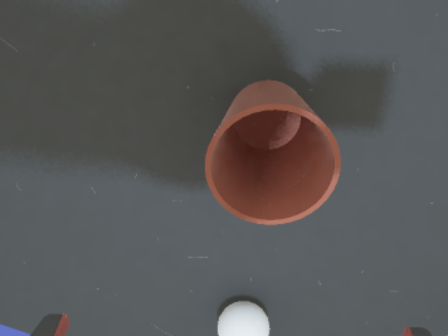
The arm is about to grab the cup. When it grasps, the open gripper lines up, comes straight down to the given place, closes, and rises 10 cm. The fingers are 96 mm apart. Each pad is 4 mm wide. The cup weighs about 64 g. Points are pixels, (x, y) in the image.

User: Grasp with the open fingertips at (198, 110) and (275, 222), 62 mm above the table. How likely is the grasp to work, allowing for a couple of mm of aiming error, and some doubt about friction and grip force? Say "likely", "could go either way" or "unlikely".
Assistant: could go either way
